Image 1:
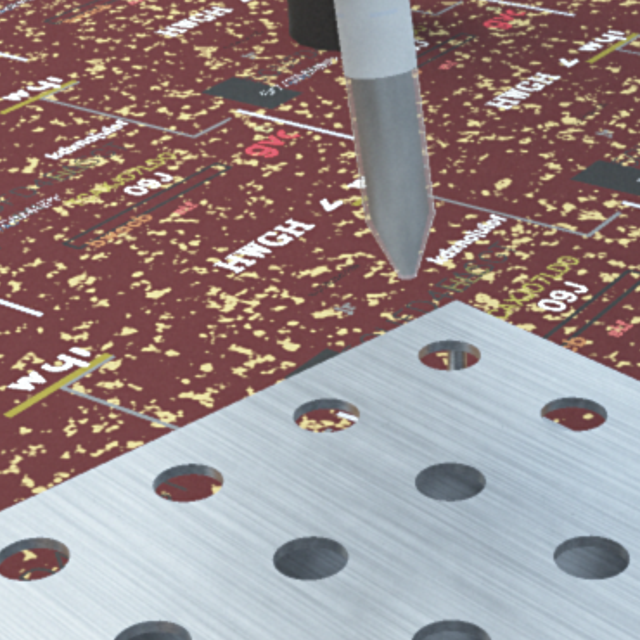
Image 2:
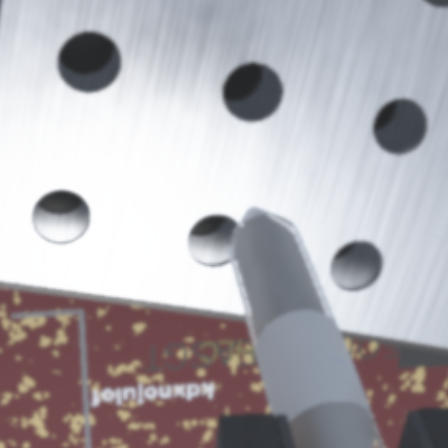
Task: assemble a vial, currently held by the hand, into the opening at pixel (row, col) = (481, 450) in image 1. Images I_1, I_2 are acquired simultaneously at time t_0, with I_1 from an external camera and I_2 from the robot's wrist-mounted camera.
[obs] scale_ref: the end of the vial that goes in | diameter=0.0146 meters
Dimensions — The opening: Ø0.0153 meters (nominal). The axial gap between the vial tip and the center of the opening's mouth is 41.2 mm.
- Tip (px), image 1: [407, 276]
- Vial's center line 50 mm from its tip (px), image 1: [376, 40]
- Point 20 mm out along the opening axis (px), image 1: [450, 401]
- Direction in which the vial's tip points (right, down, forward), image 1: [0.12, 0.90, 0.42]
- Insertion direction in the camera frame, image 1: [0.02, 0.86, 0.52]
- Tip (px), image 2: [253, 213]
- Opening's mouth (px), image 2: [252, 92]
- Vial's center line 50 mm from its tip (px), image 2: [306, 368]
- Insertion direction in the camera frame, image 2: [-0.05, -0.56, 0.83]
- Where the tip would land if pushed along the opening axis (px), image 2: [217, 154]
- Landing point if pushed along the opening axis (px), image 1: [410, 443]

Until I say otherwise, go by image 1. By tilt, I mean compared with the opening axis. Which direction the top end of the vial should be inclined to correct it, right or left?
It should be inclined to the right.

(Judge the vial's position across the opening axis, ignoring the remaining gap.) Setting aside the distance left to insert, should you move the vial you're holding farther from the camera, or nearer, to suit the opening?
Nearer

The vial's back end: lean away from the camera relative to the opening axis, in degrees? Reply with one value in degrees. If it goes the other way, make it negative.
6

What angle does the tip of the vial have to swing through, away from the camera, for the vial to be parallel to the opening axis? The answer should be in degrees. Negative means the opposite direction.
6
